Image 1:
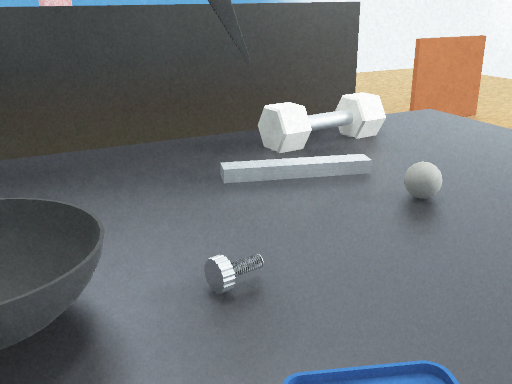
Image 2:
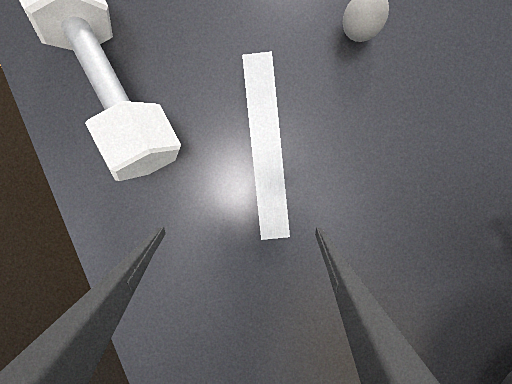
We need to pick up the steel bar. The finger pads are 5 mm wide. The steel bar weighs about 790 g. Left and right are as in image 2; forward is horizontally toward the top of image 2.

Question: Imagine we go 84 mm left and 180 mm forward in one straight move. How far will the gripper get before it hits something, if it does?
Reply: All the way
